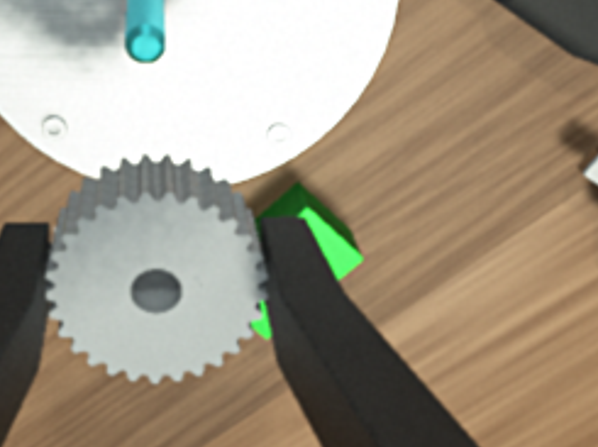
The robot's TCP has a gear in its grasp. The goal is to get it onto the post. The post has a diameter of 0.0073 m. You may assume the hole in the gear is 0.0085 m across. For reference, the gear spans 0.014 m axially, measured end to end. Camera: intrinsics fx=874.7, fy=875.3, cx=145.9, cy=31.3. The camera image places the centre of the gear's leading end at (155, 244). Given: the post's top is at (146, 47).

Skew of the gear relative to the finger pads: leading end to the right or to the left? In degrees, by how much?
0 deg
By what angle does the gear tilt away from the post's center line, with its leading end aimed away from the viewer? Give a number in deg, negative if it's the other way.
0
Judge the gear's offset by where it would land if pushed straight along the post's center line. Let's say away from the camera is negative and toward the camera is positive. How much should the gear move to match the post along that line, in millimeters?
+36.5 mm
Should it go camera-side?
Yes.
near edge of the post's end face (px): (145, 34)
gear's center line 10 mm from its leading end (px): (156, 277)
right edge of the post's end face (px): (159, 47)
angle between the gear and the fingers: 0 deg
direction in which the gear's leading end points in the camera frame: [0.00, -0.31, 0.95]
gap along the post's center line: 1.4 mm
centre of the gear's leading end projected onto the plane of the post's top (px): (155, 240)
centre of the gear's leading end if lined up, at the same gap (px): (146, 50)
